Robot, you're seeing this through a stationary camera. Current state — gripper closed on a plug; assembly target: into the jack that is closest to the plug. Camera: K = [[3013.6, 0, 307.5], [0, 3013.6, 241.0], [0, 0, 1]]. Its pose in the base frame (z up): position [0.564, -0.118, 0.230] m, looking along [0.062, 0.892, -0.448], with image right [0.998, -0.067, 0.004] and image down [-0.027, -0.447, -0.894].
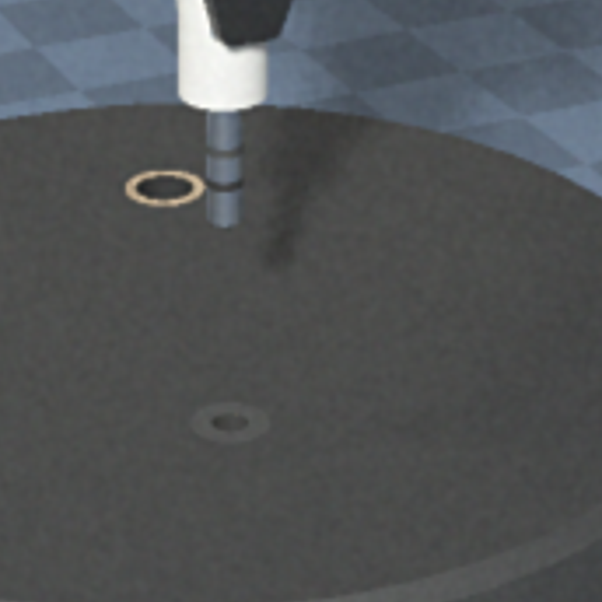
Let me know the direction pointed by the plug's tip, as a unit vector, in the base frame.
[0.00, 0.00, -1.00]

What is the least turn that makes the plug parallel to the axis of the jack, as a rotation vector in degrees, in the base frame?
[0, 0, 0]

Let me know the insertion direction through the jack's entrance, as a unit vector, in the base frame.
[0.00, 0.00, -1.00]

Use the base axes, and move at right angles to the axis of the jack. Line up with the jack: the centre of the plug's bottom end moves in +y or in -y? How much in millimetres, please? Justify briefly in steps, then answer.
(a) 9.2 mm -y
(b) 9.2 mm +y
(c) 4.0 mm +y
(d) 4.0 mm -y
Move right ≈ 0.3 mm, along [1.00, -0.04, 0.00]
Move away from the camera ≈ 4.0 mm, along [0.04, 1.00, 0.00]
y: 0.3 × -0.04 + 4.0 × 1.0 = 4.0 mm
Answer: c

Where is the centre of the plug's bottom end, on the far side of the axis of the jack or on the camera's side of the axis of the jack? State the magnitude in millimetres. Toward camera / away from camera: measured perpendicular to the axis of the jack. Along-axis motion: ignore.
Camera's side, 4.0 mm

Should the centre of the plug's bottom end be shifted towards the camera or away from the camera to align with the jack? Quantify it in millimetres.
Away, 4.0 mm
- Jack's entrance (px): (230, 422)
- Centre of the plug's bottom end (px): (225, 223)
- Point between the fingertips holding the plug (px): (222, 16)
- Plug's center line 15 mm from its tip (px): (223, 82)
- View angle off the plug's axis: 64°
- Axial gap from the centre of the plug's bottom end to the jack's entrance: 24.7 mm
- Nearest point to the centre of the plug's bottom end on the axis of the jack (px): (228, 205)
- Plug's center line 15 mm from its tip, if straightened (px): (223, 82)
